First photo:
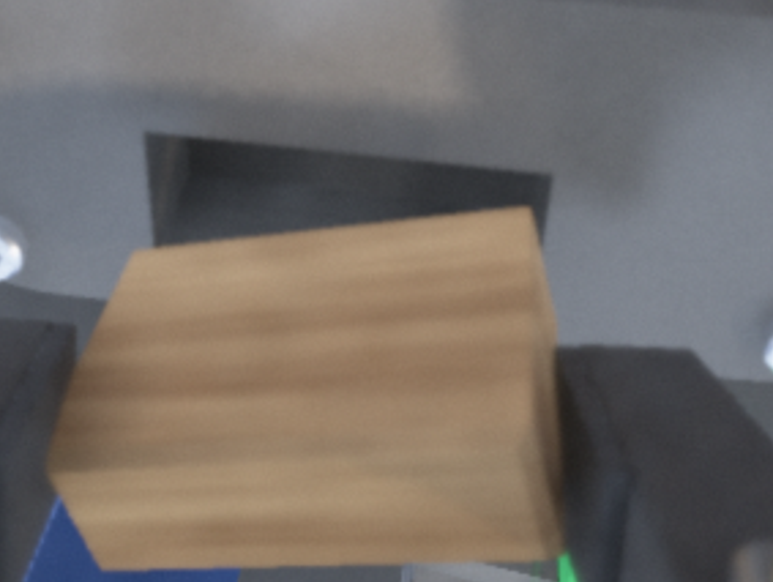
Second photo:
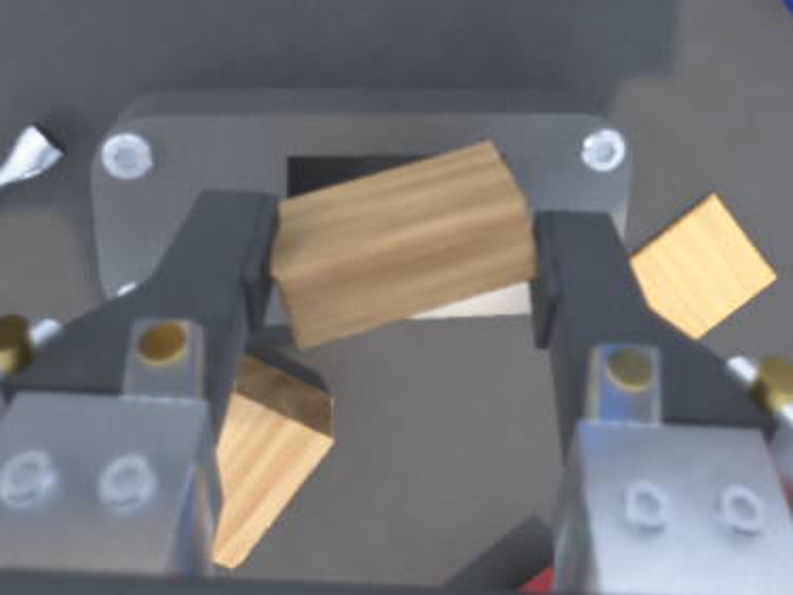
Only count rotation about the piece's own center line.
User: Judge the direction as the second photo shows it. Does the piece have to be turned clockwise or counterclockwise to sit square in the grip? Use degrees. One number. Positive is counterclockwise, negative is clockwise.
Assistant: -17.9
